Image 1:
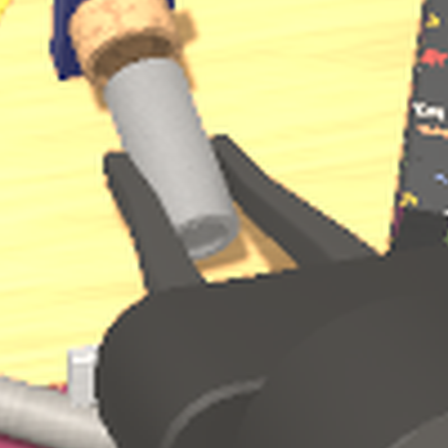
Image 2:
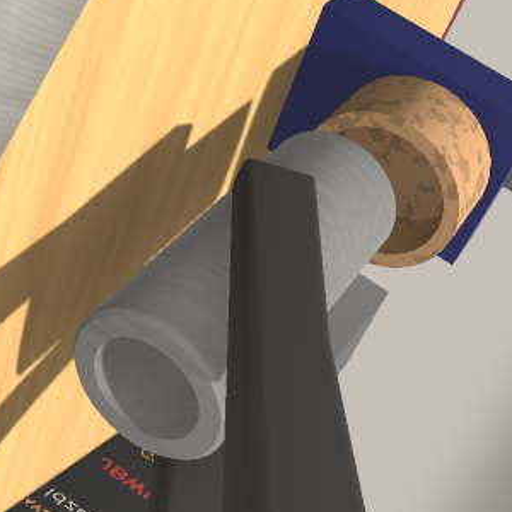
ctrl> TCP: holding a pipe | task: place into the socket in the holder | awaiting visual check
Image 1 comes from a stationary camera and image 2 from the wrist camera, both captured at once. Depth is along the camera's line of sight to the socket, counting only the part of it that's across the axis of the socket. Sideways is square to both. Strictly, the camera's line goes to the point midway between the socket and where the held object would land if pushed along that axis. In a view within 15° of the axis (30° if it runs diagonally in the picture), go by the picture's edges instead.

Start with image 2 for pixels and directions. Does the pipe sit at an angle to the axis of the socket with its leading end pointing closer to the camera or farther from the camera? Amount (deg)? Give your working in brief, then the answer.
Leading end at (330, 195)
30 mm back along its center line: (229, 301)
If it were straight, that would be at (230, 300)
The difference has a component of 1.4 px farther from the camera
At about 5.33 px/mm, that's 1.4 / 5.33 = 0.3 mm
Its back end leans asin(0.3 / 30) = 1° that way, so its leading end points closer to the camera
So: closer, 1 deg
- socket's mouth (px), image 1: (133, 60)
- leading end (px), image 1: (143, 84)
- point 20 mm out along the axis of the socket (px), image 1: (154, 121)
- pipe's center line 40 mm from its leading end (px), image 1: (189, 209)
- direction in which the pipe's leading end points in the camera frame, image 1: [-0.26, -0.77, 0.58]
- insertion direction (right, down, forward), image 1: [-0.25, -0.77, 0.59]
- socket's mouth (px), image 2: (376, 192)
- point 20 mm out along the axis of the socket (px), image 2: (318, 257)
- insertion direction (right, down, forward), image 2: [0.45, -0.47, 0.76]
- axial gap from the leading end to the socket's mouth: 4.3 mm
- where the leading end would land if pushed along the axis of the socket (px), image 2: (342, 183)
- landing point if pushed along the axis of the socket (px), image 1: (139, 71)
